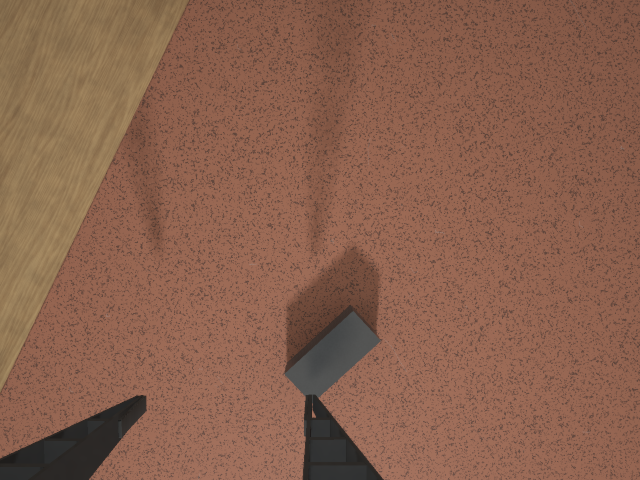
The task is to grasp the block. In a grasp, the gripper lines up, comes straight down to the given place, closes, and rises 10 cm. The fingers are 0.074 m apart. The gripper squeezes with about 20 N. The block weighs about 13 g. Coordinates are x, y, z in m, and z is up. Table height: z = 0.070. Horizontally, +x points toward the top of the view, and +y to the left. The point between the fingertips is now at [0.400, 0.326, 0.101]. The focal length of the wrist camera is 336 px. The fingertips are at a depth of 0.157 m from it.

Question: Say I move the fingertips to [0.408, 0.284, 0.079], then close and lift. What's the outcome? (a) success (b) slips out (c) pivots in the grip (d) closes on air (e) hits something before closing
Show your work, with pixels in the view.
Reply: Open fingertips: [245, 366] and [385, 365]
Their height above the table: 0.009 m
Way in: clear.
The fingers overlap it by 0.005 m from their tips.
Width at the pads: 0.033 m
Once gripped, the pads press on it about 10° from head-on.
Weight: about 13 g
Center of mass: [332, 352], 0.010 m horizontally from the middle of where it's gripped
The pads can hold that.
Answer: a
